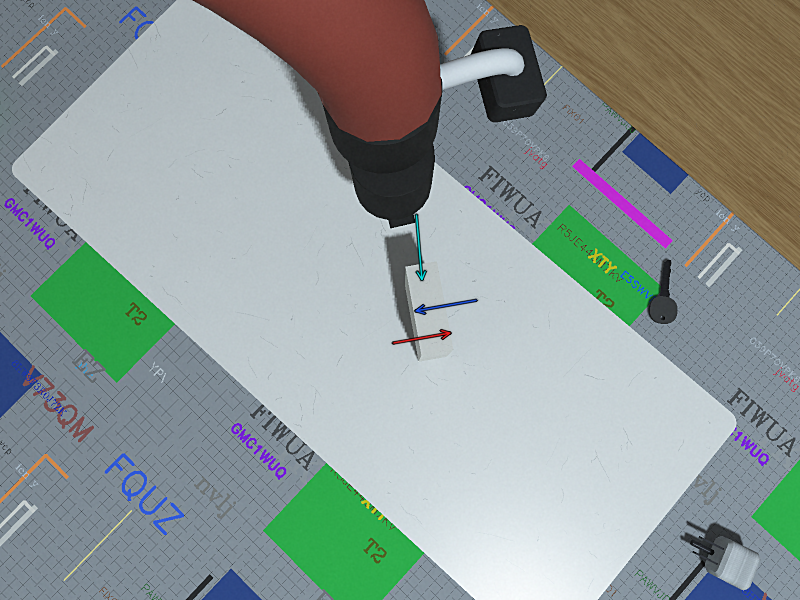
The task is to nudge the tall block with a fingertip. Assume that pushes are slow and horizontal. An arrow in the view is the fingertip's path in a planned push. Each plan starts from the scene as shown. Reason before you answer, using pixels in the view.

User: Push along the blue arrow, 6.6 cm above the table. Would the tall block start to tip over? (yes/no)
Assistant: Center of mass: [427, 314]
Path: [476, 300] to [416, 310]
The push is 6.6 cm up, and the edge of the base is 1.2 cm past the center of mass.
Tipping takes table friction over about 0.2, and most tables have more.
Answer: yes

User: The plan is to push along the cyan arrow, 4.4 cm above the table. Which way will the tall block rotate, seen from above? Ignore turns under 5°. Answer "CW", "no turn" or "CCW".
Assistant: Center of mass: [427, 314]
Path: [416, 214] to [421, 279]
Looking along the push, its line passes 0.2 cm right of the center of mass.
That leaves almost no lever to turn it.
Answer: no turn
